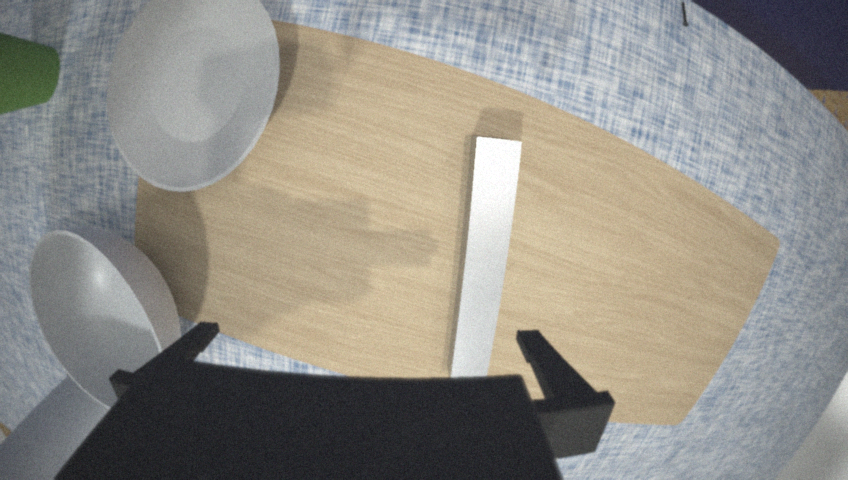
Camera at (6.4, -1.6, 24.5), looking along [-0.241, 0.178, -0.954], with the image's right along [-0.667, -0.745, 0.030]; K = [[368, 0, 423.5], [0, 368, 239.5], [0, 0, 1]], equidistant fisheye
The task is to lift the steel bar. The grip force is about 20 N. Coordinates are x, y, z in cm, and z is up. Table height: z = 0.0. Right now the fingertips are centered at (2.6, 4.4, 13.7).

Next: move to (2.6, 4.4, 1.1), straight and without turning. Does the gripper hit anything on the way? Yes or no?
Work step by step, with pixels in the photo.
Path of the gripper's tip: (359, 335) to (384, 233)
Height above the table: 13.7 cm to 1.1 cm
After 11.2 cm, a finger hits the steel bar at (471, 237).
Answer: Yes

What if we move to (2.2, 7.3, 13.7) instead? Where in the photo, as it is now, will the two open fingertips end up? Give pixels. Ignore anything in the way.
(195, 369) and (460, 386)

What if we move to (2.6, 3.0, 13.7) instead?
(237, 306) and (546, 310)

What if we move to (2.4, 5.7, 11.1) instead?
(233, 318) and (479, 325)

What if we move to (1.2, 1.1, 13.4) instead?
(298, 298) and (601, 296)
